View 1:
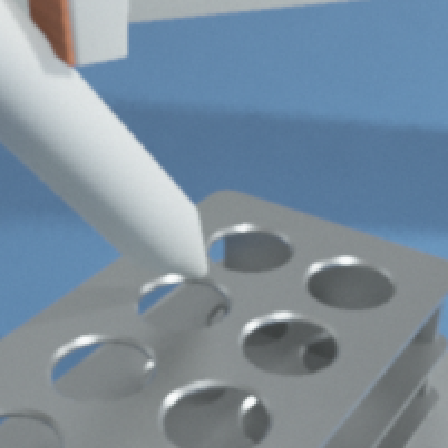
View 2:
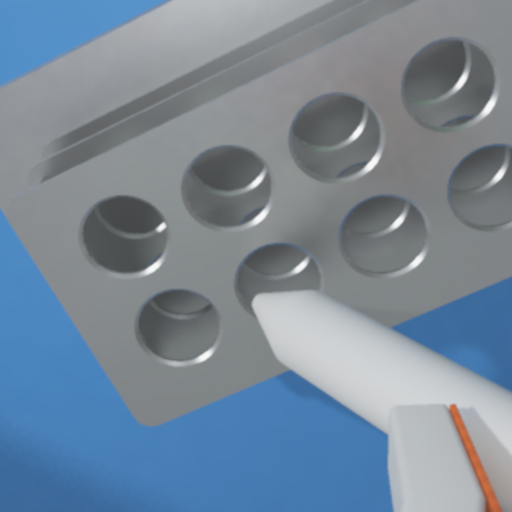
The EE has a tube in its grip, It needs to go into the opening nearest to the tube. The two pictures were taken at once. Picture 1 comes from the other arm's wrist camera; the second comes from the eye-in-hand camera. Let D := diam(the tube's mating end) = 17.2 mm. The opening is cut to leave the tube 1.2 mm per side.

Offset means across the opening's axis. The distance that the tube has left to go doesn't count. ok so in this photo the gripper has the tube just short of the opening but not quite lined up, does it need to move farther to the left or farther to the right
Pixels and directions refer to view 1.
farther to the left
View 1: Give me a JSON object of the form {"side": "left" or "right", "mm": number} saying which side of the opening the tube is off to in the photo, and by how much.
{"side": "right", "mm": 3.5}
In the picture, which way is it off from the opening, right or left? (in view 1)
right
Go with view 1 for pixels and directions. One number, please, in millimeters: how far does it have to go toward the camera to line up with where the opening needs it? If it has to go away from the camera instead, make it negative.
+3.8 mm
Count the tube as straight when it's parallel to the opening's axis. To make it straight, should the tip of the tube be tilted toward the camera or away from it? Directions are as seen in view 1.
The tip should be tilted 21° toward the camera.
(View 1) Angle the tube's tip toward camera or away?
toward
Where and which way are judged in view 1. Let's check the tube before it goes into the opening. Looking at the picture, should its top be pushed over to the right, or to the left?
Right
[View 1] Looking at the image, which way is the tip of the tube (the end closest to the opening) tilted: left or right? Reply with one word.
right
